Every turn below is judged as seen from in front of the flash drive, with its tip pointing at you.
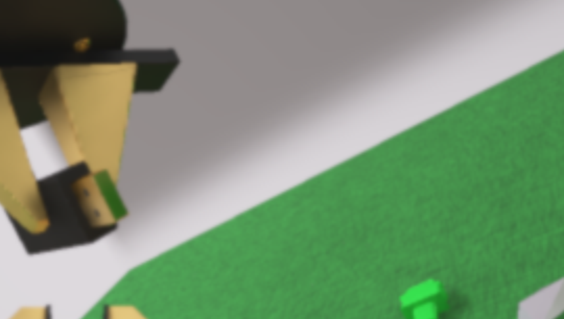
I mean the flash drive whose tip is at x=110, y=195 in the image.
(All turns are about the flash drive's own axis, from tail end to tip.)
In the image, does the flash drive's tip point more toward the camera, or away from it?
toward
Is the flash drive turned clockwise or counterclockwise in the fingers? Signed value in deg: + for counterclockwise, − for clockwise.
20
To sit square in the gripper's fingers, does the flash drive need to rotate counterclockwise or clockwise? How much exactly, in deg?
clockwise, 20°
